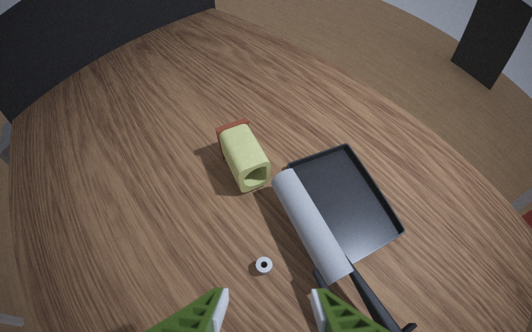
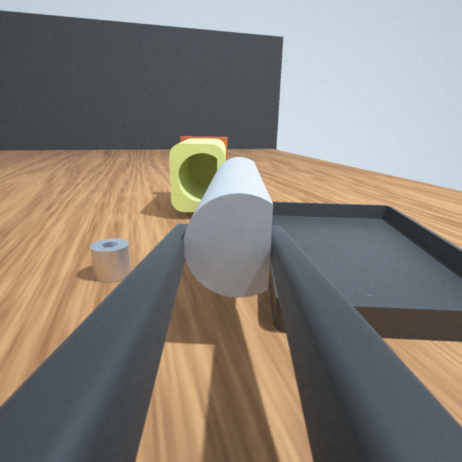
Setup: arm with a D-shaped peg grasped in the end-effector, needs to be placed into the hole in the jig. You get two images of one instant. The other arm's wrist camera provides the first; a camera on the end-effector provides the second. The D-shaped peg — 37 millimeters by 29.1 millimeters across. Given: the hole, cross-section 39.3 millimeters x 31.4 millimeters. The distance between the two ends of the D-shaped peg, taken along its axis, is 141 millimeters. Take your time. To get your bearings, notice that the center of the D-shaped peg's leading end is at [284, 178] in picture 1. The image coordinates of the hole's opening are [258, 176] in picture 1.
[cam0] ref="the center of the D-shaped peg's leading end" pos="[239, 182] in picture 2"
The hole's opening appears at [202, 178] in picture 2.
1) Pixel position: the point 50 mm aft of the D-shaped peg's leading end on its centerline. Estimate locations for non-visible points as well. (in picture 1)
[302, 210]
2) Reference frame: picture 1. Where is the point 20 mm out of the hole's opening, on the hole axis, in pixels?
[264, 189]
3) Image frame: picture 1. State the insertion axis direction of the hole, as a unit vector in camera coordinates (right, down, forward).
[-0.44, -0.75, 0.49]
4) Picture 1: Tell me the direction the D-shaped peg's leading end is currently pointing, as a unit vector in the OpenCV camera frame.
[-0.42, -0.75, 0.52]
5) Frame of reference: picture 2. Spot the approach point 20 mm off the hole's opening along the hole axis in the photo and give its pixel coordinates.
[200, 183]
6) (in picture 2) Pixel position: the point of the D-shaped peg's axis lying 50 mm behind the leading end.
[239, 195]
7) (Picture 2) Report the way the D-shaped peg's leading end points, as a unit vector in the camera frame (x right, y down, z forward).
[0.02, -0.30, 0.95]
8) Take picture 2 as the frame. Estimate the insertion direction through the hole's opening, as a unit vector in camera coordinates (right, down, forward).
[0.00, -0.32, 0.95]
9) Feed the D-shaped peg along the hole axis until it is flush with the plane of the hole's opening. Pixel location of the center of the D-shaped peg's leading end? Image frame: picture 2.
[238, 178]
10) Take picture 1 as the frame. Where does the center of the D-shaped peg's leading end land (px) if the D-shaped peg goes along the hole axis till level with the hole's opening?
[278, 168]
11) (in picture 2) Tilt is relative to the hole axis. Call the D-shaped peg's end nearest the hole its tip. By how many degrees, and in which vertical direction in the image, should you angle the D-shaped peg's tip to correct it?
2° up
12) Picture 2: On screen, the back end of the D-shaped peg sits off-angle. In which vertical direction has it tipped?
Up
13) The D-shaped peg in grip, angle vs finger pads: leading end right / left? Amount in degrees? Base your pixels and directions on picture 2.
Right, 2°
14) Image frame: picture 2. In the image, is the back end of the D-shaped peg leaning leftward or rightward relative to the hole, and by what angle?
Leftward, 2°
